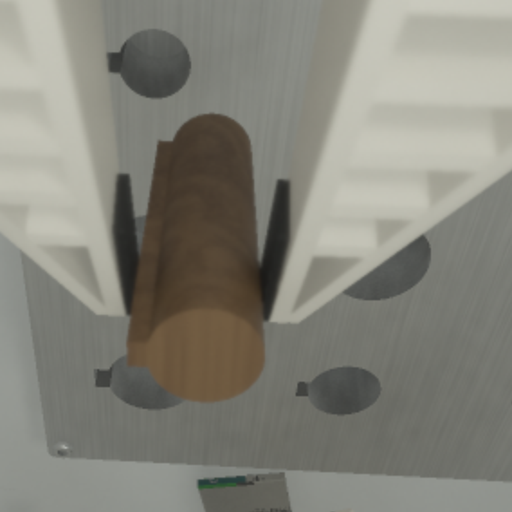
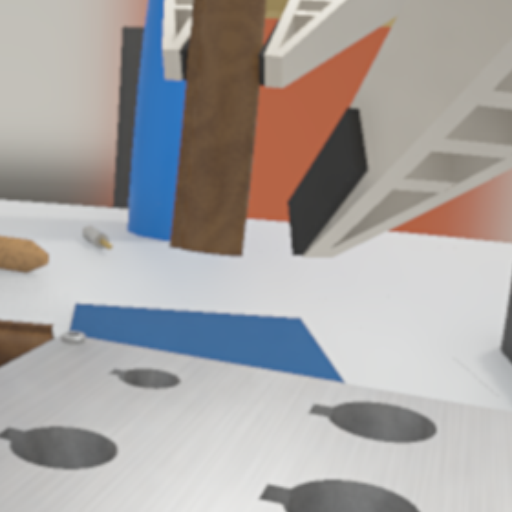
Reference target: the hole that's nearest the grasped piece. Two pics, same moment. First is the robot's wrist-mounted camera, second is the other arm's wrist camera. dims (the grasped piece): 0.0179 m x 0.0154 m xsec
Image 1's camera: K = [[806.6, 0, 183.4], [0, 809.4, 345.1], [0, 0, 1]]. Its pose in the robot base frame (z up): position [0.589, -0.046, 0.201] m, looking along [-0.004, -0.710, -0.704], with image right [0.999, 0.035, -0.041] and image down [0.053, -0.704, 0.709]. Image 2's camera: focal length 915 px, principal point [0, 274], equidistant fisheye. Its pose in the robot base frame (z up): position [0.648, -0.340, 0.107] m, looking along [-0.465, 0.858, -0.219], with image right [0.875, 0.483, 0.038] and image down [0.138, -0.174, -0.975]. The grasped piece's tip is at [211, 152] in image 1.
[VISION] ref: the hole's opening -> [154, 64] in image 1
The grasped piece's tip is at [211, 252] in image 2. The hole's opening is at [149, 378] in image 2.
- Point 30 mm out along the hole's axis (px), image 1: [144, 136]
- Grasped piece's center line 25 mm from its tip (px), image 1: [209, 216]
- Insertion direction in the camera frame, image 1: [0.04, -0.71, 0.70]
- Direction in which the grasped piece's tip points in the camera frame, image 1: [0.04, -0.61, 0.79]
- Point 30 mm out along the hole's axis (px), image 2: [159, 263]
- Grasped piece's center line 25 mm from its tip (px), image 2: [222, 149]
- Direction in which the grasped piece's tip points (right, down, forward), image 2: [-0.10, 0.99, 0.10]
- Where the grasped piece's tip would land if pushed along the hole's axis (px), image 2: [198, 387]
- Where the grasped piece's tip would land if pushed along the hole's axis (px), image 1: [213, 67]
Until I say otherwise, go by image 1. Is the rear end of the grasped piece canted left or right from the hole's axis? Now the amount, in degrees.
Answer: 0.5° left
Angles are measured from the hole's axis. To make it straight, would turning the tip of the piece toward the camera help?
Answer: Yes
